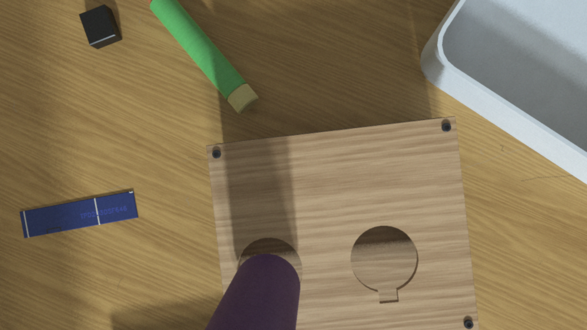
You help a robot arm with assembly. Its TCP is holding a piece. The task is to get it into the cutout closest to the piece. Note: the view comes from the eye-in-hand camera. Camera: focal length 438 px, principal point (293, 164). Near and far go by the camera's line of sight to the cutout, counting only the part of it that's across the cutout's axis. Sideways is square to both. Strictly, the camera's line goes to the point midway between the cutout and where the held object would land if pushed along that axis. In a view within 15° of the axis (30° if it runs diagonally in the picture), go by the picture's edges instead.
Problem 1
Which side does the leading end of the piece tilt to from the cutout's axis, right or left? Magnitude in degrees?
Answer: 2.2° left

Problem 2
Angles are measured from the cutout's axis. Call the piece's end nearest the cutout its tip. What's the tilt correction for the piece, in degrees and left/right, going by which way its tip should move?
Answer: 2.2° right

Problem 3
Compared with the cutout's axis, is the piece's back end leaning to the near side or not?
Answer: No

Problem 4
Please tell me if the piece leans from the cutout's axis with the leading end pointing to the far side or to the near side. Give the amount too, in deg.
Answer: 4.5° to the near side

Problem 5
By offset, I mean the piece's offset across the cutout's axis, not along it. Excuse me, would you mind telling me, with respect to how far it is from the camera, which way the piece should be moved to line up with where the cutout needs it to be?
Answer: Nearer the camera

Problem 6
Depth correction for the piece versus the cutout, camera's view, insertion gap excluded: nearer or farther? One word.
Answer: nearer

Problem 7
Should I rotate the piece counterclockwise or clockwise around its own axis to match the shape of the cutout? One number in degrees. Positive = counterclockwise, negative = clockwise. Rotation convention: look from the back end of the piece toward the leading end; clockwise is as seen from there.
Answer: 1.4

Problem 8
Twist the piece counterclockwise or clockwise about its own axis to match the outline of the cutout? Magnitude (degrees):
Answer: 1.4° counterclockwise
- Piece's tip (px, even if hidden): (267, 285)
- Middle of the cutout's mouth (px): (269, 270)
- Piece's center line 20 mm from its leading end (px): (262, 301)
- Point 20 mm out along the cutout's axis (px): (264, 280)
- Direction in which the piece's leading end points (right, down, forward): [0.06, -0.10, 0.99]
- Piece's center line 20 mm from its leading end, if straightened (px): (261, 297)
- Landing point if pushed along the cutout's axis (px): (269, 280)
